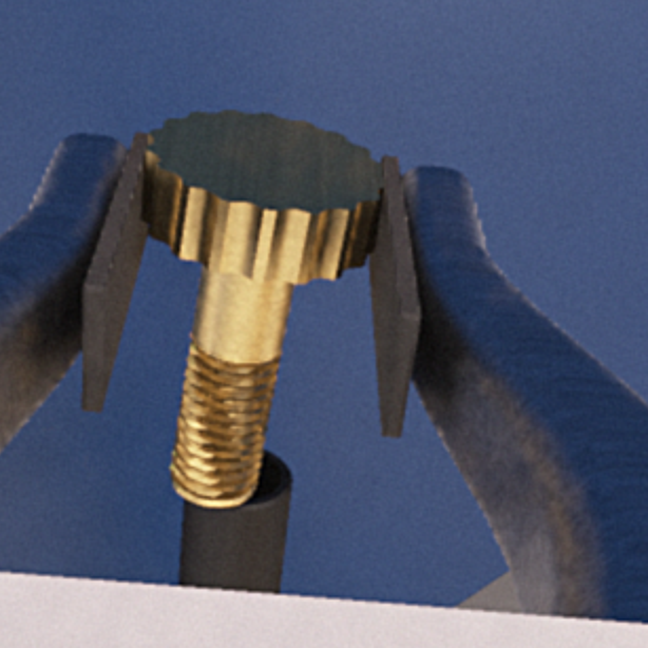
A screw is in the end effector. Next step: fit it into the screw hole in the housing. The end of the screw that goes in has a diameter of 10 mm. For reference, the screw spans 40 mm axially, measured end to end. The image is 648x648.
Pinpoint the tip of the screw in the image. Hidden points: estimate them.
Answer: (212, 481)
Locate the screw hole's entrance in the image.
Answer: (239, 473)
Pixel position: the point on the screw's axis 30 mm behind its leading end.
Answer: (253, 245)
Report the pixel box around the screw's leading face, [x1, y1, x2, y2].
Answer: [169, 455, 254, 508]
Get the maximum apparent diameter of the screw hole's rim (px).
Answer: 85 px
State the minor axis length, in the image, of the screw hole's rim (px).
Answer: 51 px
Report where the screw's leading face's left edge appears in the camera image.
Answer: (170, 475)
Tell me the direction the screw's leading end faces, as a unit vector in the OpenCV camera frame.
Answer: [-0.17, 0.86, 0.47]
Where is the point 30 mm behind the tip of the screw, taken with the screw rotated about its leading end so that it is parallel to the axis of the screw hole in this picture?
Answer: (231, 243)
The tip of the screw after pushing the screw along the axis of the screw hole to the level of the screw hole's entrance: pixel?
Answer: (209, 519)
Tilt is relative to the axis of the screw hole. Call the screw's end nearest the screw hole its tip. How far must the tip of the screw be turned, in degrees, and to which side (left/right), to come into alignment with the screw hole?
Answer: 4 degrees, right
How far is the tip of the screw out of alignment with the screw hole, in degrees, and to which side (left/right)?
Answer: 4 degrees, left
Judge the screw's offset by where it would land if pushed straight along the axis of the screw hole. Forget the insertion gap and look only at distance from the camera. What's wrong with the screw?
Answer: Too close to the camera.
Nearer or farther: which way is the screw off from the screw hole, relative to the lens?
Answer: Nearer
